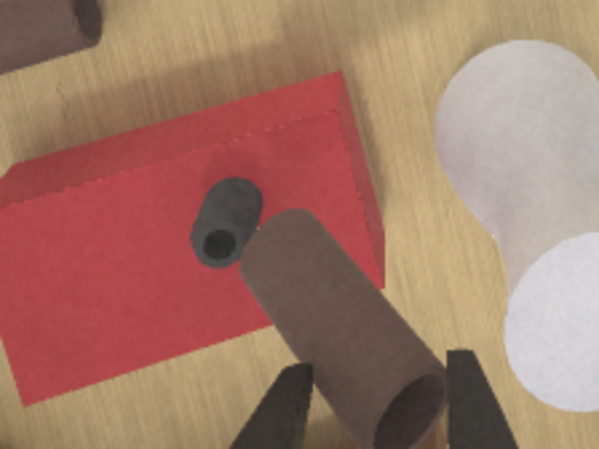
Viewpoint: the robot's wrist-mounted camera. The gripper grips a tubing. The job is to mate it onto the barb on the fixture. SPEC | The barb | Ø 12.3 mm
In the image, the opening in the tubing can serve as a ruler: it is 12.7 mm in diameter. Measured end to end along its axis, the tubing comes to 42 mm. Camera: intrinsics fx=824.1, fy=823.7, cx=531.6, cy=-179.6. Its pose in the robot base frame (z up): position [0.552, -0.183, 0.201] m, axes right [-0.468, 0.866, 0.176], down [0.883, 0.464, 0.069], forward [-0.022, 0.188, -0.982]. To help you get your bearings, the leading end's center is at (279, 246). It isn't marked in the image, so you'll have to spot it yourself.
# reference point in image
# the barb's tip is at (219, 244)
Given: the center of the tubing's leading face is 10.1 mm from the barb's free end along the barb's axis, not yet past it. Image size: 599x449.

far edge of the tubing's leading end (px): (267, 286)
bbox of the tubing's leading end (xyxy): [238, 207, 317, 287]
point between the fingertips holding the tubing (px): (380, 368)
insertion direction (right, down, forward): [-0.18, -0.07, 0.98]
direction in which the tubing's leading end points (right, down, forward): [-0.68, -0.24, 0.70]
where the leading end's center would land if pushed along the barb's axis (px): (285, 217)
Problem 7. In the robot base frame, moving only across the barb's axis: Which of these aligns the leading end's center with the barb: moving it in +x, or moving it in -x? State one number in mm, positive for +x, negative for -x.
9.8
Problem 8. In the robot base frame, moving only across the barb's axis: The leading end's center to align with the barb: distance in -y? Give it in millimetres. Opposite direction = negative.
9.0
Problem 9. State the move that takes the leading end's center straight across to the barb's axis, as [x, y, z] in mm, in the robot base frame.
[9.8, -9.0, 0.0]
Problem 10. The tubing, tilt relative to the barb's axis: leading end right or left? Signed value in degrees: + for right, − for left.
-35
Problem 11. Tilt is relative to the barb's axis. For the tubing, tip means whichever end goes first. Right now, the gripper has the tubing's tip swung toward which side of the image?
Left
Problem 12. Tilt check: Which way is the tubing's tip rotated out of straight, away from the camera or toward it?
The tip is rotated 2° toward the camera.
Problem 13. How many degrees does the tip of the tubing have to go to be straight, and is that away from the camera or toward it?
2°, away from the camera
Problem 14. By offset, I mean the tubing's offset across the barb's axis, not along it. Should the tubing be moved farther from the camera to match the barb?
Yes
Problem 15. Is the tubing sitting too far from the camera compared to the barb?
No
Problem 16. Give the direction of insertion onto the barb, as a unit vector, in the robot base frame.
[0.00, 0.00, -1.00]
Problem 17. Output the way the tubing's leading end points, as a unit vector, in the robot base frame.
[0.09, -0.56, -0.82]
